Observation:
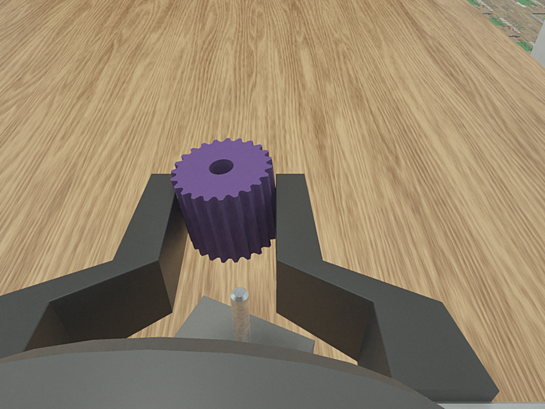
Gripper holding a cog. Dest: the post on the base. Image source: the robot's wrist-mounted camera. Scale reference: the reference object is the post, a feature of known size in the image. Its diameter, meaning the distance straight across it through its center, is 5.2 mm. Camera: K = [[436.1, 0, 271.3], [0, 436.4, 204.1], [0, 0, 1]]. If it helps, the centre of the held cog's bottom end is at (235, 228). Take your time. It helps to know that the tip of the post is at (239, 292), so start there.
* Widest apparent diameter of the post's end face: 12 px
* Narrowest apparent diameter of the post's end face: 9 px
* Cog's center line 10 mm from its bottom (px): (228, 197)
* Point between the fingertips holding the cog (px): (230, 201)
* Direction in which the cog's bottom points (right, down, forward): [0.10, 0.74, 0.67]
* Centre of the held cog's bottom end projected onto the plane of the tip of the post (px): (238, 290)

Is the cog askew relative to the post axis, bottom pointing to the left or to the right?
Right

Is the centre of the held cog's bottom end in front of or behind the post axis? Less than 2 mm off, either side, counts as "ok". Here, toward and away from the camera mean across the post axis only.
ok
